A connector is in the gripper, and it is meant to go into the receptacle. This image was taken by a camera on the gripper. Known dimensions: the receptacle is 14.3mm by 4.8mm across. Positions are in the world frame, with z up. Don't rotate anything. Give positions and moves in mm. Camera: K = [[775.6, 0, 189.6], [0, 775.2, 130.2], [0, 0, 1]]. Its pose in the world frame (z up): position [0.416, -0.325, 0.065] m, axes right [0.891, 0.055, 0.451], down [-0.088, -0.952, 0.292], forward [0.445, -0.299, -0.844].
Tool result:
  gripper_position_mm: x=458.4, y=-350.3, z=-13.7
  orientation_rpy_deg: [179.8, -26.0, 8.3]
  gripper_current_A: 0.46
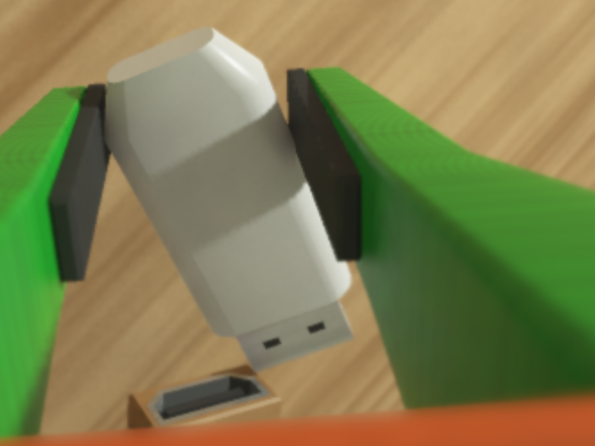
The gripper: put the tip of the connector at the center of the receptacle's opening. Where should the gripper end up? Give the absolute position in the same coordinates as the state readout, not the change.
x=444.3, y=-354.7, z=-14.3
